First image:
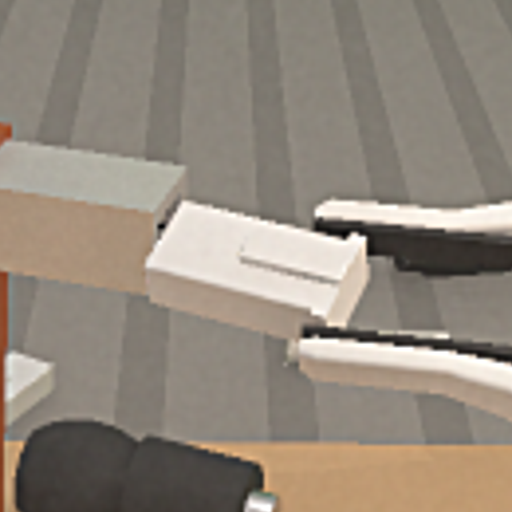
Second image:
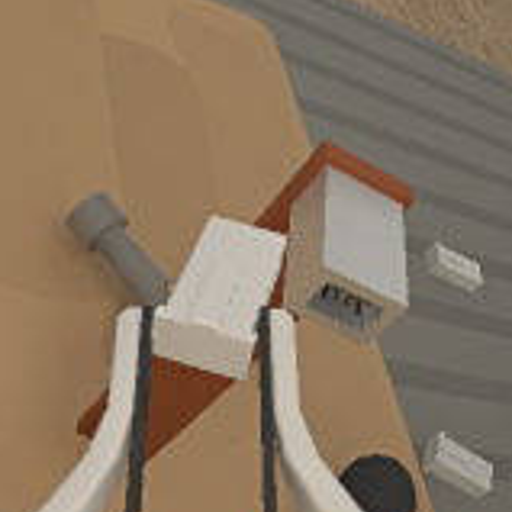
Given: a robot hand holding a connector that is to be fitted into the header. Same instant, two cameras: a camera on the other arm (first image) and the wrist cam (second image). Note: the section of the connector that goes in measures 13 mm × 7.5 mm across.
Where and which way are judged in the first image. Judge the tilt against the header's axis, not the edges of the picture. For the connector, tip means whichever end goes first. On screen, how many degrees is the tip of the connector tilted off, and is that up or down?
5°, up

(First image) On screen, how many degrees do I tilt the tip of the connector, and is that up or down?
5°, down

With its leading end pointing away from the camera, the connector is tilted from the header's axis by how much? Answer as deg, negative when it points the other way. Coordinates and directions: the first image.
9

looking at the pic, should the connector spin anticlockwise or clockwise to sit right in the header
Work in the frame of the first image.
clockwise

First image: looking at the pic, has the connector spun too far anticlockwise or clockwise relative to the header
anticlockwise

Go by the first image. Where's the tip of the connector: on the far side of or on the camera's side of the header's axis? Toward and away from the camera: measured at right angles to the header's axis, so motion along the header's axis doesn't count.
Camera's side

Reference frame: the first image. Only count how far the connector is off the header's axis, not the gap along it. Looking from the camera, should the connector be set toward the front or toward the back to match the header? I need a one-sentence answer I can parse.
It should be set toward the back.

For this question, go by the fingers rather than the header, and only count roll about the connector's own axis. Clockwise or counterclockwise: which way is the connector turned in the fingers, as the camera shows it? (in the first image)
clockwise

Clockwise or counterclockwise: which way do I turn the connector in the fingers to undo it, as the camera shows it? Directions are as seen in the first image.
counterclockwise
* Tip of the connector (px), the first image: [166, 250]
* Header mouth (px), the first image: [169, 229]
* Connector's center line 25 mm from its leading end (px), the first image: [340, 295]
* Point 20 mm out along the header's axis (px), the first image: [298, 250]
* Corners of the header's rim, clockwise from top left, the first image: [182, 189], [179, 236], [155, 270], [158, 222]
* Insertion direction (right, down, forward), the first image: [-0.97, -0.12, 0.23]
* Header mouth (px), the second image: [345, 308]
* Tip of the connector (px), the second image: [245, 242]
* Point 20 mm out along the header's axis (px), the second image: [343, 392]
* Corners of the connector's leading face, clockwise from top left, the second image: [210, 213], [287, 235], [279, 269], [204, 248]
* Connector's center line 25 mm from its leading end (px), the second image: [202, 343]
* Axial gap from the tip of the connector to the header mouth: 6.6 mm
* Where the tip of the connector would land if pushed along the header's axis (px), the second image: [249, 216]
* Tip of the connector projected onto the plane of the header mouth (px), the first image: [119, 243]

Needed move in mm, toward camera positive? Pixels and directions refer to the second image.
-20.9 mm

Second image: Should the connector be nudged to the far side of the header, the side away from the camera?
Yes
